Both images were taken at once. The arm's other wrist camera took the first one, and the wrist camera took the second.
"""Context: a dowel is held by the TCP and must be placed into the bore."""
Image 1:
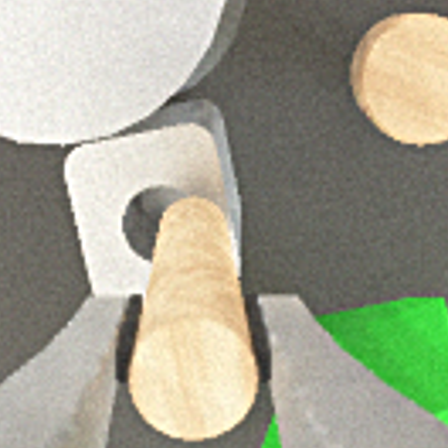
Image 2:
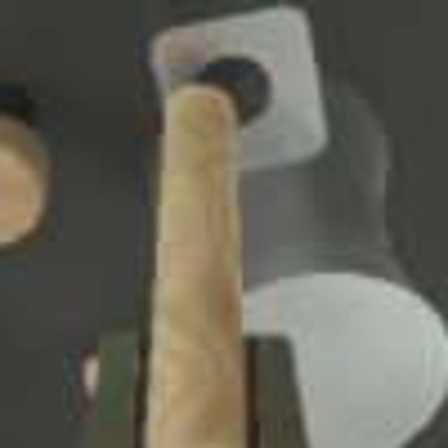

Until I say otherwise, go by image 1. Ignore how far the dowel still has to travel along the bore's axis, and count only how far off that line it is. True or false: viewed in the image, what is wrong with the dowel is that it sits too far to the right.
True
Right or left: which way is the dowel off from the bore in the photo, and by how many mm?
Right, 7 mm
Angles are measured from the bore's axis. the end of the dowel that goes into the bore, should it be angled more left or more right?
right
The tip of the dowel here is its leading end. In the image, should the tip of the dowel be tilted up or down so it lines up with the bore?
up
